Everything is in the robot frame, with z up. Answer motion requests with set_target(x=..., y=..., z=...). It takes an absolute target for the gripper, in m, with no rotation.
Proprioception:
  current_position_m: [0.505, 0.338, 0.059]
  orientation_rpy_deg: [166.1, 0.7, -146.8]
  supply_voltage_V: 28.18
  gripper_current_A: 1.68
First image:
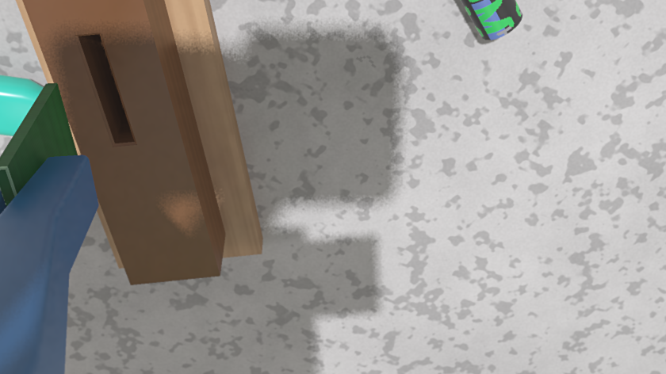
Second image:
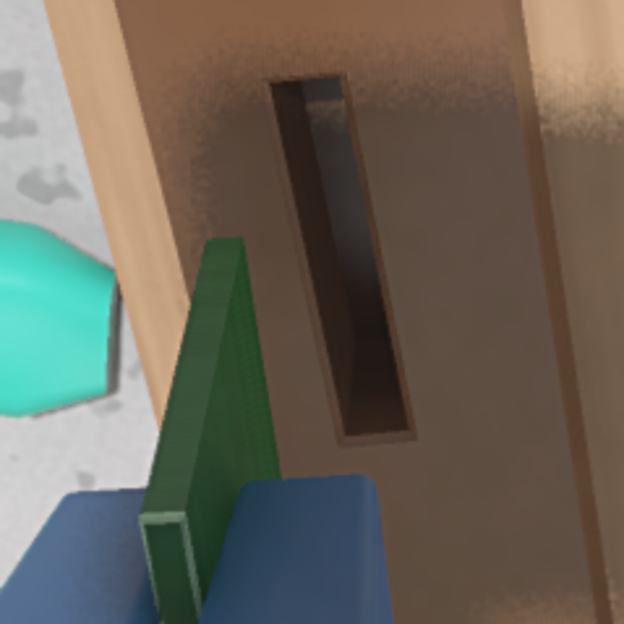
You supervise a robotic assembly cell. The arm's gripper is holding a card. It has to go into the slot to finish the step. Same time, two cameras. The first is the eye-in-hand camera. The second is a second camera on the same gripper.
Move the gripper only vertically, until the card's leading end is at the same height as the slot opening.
set_target(x=0.505, y=0.338, z=0.041)

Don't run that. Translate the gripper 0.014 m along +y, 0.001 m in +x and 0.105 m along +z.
set_target(x=0.506, y=0.352, z=0.164)
